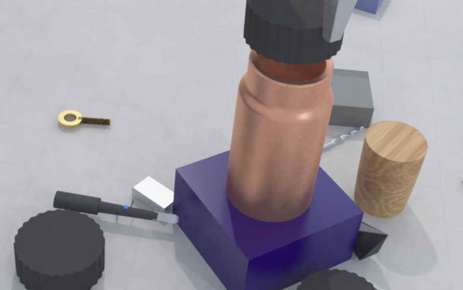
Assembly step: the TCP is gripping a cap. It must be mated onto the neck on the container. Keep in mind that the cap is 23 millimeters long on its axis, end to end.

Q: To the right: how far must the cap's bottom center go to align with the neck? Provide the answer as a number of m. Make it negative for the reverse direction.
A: 0.002

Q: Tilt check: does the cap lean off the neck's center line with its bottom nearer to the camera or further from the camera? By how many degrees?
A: Nearer, 3°

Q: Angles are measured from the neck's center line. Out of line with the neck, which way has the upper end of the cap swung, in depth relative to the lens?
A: Away from the lens

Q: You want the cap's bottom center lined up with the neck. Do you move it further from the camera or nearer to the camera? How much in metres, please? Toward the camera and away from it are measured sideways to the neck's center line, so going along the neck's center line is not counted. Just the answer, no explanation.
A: Nearer, 0.005 m

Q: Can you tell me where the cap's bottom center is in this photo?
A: (292, 37)

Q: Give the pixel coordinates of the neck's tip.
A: (291, 59)

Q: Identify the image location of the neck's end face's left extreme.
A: (251, 52)

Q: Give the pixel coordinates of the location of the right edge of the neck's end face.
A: (332, 66)

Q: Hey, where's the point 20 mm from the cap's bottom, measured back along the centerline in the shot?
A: (296, 8)

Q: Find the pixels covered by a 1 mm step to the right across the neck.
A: 1.7

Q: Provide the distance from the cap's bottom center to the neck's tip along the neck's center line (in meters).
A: 0.012 m

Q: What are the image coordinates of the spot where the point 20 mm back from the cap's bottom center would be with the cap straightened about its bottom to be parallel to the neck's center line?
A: (297, 9)

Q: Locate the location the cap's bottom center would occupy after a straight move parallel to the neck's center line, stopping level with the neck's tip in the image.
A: (289, 54)
